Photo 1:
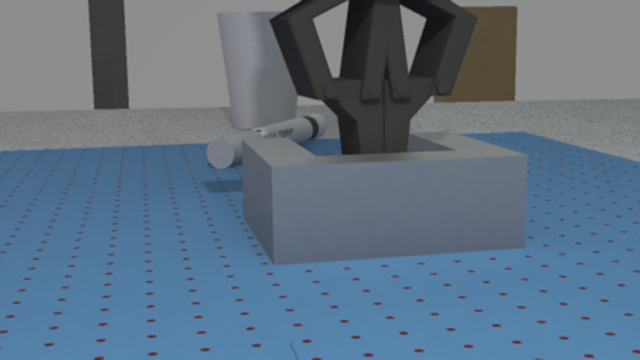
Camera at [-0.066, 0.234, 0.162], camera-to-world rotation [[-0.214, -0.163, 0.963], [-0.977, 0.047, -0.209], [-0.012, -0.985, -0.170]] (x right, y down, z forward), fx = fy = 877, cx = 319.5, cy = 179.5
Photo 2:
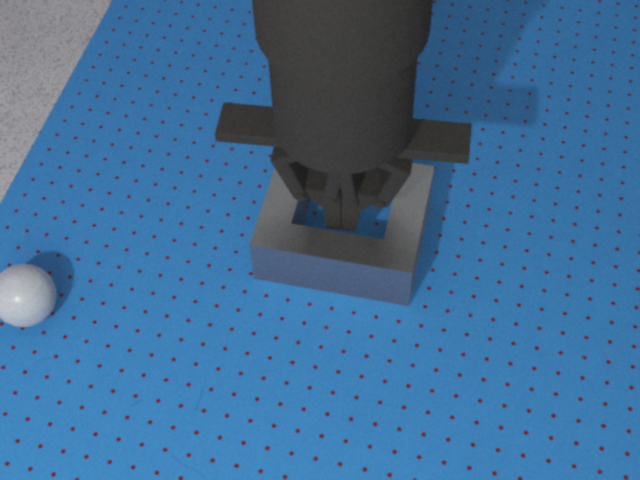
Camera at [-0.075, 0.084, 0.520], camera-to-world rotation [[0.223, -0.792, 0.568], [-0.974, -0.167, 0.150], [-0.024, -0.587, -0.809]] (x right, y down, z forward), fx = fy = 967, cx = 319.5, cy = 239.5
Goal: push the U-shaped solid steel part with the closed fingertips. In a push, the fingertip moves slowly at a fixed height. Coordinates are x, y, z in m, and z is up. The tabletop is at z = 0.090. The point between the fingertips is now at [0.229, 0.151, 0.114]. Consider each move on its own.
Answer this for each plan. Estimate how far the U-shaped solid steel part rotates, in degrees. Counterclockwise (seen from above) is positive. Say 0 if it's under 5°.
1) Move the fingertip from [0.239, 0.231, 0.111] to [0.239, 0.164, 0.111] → -8
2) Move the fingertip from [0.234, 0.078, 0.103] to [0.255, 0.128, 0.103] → 24
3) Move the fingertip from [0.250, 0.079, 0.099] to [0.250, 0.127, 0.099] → 17
